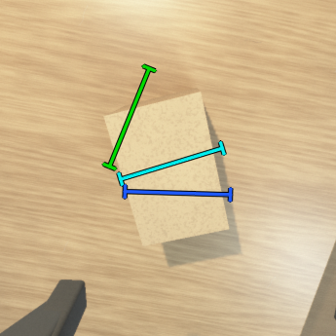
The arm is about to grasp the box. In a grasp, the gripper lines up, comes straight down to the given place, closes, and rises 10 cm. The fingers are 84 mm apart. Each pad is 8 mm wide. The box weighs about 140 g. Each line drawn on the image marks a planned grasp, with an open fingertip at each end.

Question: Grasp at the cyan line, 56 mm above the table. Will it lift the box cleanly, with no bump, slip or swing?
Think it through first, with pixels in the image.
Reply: Open fingertips: [120, 179] and [222, 148]
Way in: clear.
The fingers overlap it by 28 mm from their tips.
Width at the pads: 66 mm
Once gripped, the pads press on it about 5° from head-on.
Weight: about 140 g
Center of mass: [171, 161], 2 mm horizontally from the middle of where it's gripped
The pads can hold that.
Answer: Yes.
